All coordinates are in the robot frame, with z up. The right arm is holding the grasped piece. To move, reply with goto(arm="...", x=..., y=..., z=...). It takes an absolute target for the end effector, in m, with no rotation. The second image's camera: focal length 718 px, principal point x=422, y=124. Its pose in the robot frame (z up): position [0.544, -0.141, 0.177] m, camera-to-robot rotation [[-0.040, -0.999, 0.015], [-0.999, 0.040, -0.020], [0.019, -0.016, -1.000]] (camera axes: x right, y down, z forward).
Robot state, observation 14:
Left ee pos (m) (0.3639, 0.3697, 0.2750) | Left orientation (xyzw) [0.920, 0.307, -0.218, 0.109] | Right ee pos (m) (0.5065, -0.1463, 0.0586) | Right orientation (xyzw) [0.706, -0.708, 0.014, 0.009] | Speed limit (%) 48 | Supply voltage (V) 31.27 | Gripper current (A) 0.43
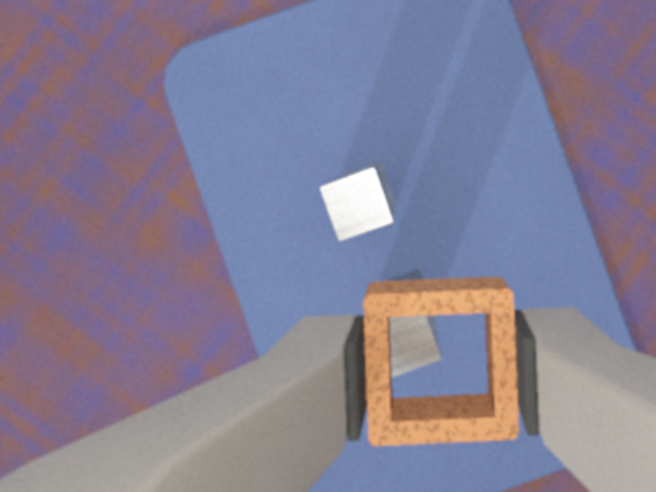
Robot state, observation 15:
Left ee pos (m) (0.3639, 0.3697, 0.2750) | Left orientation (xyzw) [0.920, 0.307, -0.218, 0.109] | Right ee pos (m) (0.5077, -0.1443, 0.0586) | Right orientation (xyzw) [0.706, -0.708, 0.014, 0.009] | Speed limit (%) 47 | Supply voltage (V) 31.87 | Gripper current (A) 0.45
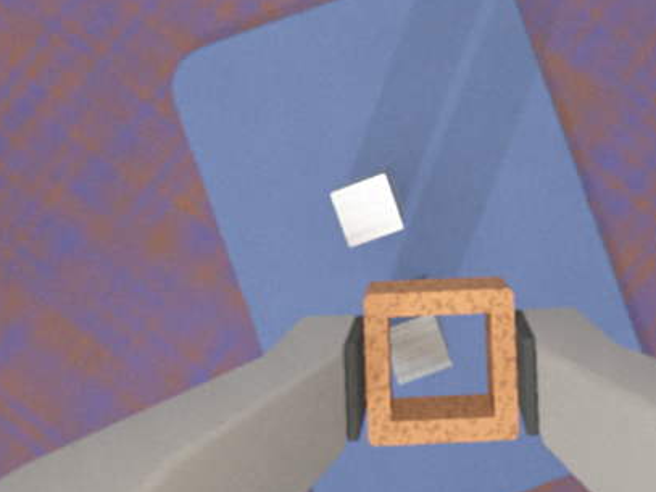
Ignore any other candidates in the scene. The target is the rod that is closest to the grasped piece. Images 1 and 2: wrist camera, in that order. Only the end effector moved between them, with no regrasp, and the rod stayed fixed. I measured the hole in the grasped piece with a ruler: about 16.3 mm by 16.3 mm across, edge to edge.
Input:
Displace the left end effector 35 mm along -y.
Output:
goto(arm="left", x=0.3639, y=0.3347, z=0.2750)
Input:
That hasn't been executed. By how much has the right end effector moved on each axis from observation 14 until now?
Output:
(0.0012, 0.0020, 0.0000)
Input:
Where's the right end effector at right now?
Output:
(0.5077, -0.1443, 0.0586)
